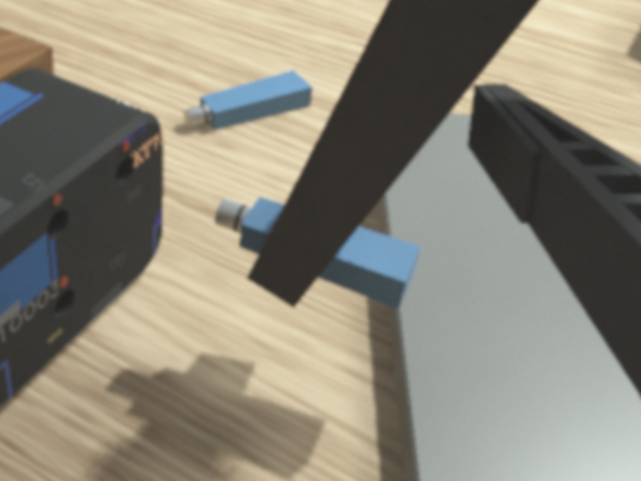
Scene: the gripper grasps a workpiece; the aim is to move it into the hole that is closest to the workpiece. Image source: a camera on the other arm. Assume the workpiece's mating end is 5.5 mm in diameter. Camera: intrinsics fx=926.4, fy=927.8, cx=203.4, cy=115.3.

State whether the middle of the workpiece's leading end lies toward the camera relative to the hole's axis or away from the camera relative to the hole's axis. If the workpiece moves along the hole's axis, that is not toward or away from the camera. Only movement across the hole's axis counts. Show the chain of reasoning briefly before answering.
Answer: Tip at (220, 211), hole at (125, 170)
Gap along the axis ≈ 20.7 mm
Pushed straight in, it lands at (133, 173)
Its miss has a component of 9.1 px away from the camera
Scale that way ≈ 2.47 px/mm
Offset = 9.1 / 2.47 = 3.7 mm
Answer: Away

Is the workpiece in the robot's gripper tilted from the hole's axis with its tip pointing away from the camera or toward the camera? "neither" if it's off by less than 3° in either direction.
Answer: Toward

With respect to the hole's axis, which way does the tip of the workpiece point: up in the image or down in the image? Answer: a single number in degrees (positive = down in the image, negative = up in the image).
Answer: 4

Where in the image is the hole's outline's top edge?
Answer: (131, 156)

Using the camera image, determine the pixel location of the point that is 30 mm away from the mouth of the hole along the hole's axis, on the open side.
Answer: (255, 227)

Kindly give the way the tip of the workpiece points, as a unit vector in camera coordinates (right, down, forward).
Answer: [-0.91, -0.29, 0.31]

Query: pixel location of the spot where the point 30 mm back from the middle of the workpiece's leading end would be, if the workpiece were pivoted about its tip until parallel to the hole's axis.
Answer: (363, 274)
